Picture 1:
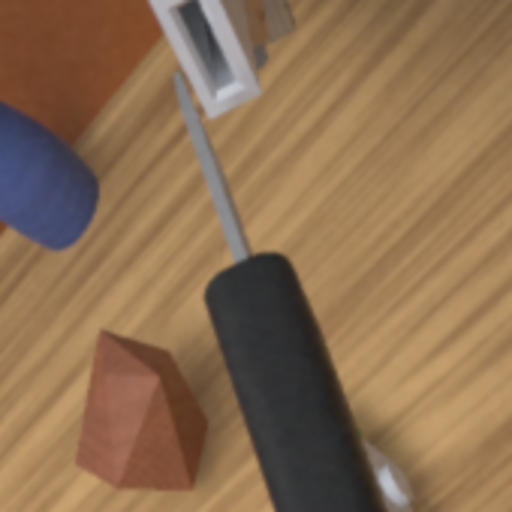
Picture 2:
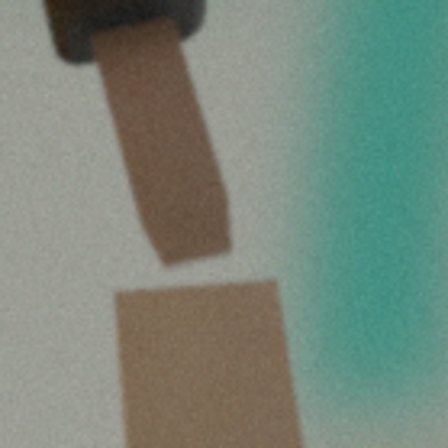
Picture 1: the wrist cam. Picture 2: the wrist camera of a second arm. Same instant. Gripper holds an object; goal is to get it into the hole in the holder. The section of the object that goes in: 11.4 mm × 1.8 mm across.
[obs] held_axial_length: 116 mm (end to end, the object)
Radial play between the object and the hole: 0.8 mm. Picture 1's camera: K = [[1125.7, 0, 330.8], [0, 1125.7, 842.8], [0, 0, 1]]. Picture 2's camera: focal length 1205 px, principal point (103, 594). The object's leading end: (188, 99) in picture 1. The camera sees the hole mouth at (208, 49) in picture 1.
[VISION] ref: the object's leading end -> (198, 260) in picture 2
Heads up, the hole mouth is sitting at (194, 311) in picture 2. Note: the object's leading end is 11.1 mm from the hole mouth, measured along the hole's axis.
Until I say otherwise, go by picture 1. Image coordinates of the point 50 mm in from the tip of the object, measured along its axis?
(285, 374)
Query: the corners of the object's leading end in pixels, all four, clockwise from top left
(173, 74), (178, 71), (202, 122), (196, 124)
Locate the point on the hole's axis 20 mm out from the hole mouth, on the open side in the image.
(224, 137)
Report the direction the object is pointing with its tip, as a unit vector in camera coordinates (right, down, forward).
[-0.29, -0.91, 0.30]
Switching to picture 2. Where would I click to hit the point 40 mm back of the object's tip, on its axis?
(130, 24)
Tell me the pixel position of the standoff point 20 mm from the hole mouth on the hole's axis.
(179, 186)
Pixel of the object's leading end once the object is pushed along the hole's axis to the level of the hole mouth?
(207, 331)
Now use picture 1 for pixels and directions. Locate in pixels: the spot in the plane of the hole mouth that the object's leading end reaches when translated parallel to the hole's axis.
(180, 50)
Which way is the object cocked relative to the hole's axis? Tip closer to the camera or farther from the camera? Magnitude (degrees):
Closer, 6 deg
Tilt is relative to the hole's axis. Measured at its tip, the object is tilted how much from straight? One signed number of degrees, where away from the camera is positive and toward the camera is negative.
-6°
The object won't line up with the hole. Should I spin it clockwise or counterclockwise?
Spin it 4° counterclockwise.
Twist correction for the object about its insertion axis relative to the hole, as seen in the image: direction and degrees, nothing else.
counterclockwise 4°
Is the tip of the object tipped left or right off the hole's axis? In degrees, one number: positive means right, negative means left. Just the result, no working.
-8
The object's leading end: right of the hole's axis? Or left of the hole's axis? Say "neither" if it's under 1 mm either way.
Left
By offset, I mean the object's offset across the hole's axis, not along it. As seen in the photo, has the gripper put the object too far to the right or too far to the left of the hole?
It has put it too far to the left.
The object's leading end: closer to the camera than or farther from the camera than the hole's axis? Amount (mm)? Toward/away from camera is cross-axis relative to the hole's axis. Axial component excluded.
Closer, 0.5 mm
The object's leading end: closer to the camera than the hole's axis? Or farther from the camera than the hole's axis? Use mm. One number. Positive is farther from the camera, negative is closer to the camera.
-0.5
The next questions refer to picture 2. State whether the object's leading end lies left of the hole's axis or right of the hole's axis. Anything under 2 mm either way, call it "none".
none
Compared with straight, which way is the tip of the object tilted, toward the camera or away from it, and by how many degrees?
Away from the camera, 6°
